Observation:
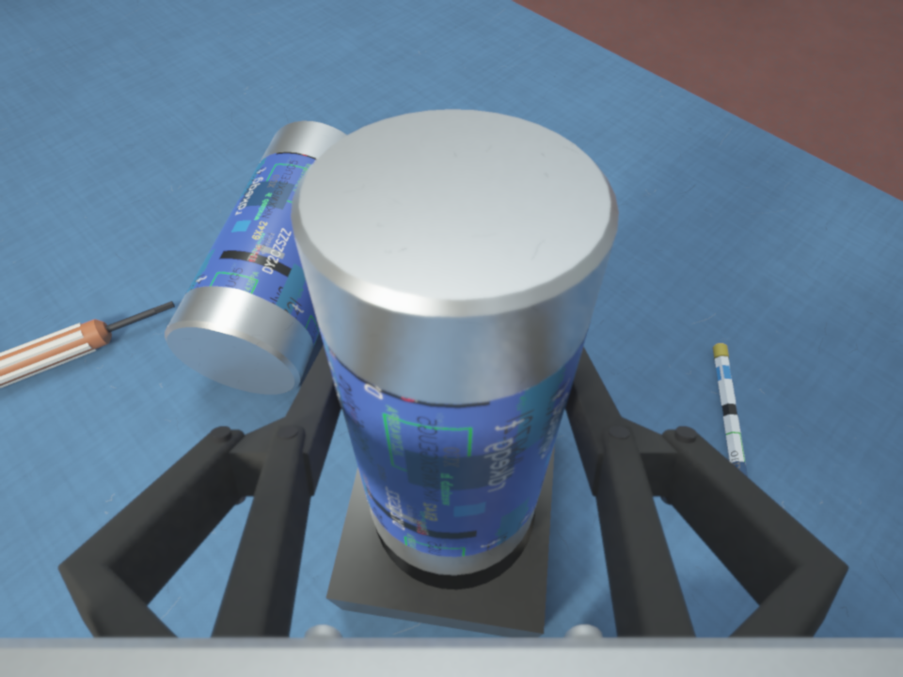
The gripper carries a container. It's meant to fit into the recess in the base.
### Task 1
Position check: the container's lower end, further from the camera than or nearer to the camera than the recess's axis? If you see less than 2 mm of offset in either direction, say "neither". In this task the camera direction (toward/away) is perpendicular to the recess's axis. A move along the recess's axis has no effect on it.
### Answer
neither
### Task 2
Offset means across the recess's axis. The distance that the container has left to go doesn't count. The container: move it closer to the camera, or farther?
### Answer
Closer
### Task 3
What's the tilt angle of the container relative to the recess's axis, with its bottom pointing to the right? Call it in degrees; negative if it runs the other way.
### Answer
-0.3
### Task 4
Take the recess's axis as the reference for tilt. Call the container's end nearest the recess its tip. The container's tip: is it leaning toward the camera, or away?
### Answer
toward
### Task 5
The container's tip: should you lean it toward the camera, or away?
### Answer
away
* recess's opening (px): [454, 502]
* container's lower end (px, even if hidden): [452, 491]
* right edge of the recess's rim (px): [535, 502]
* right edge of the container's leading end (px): [529, 491]
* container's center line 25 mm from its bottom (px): [452, 461]
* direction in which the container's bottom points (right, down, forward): [0.00, 0.63, 0.78]
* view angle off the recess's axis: 15.9°
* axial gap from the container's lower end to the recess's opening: 10.4 mm
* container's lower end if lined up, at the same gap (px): [454, 495]
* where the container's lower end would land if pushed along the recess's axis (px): [452, 499]
